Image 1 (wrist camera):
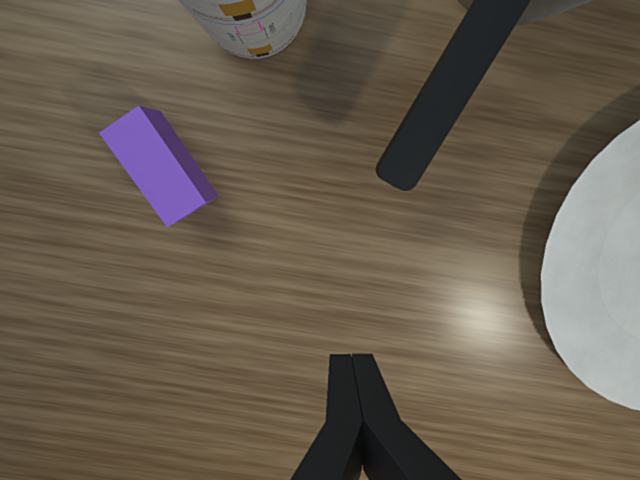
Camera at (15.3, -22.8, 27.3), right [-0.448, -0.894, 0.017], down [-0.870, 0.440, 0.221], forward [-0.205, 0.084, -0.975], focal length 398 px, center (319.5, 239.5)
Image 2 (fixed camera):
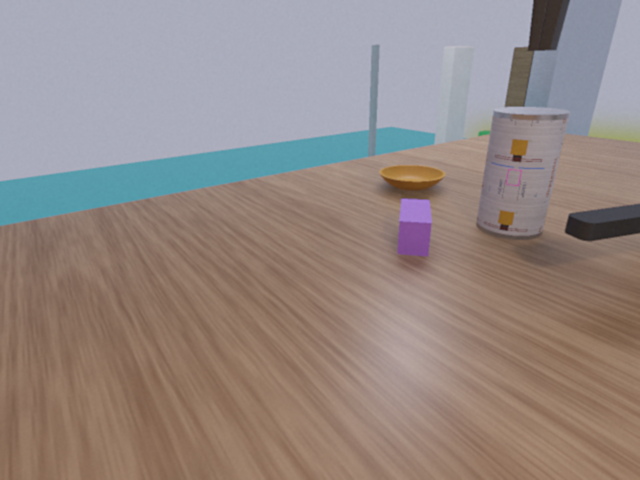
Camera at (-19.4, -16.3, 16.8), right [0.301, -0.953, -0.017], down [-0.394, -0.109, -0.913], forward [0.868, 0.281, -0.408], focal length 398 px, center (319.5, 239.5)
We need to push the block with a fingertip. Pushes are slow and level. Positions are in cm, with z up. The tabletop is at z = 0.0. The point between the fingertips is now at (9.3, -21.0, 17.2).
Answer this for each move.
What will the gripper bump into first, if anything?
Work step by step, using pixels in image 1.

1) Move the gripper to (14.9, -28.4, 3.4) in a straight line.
Path of the gripper's tip: (350, 374) to (401, 111)
Height above the table: 17.2 cm to 3.4 cm
After 13.4 cm, a finger hits the pan at (388, 152).
Answer: The pan
